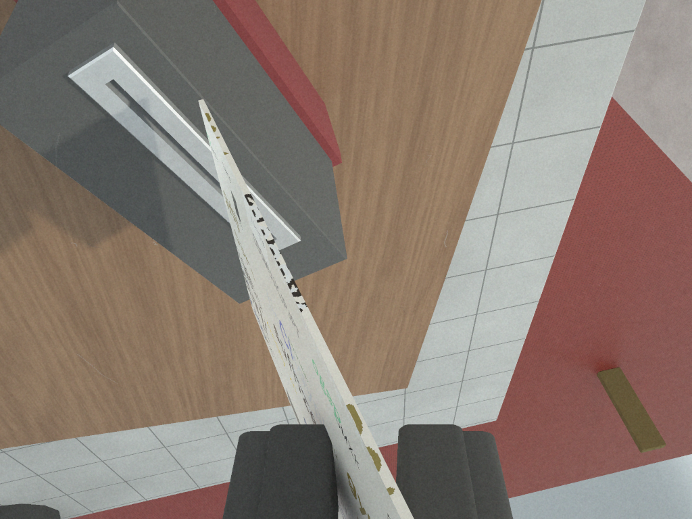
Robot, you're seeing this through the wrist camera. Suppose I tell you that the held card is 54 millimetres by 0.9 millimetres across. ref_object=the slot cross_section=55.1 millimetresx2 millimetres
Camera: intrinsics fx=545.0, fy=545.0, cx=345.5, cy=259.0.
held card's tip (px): (231, 221)
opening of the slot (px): (205, 174)
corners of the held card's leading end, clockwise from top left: (199, 107), (205, 106), (255, 303), (251, 305)
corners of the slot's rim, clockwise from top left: (106, 85), (114, 80), (276, 238), (269, 241)
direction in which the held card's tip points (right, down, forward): [-0.39, -0.62, 0.68]
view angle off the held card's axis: 38.2°
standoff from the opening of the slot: 15.2 mm
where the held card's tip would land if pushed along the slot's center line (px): (232, 170)

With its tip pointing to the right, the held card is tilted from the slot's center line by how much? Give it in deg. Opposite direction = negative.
-13.9

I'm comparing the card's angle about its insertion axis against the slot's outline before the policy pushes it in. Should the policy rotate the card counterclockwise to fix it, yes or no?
Yes.

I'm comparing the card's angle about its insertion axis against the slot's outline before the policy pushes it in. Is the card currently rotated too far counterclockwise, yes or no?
No.

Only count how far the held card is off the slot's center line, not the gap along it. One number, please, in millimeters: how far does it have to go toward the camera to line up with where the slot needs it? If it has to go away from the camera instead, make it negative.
-1.6 mm

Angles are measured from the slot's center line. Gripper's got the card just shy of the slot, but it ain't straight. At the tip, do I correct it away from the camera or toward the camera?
Toward

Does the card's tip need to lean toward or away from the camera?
It needs to lean toward the camera.
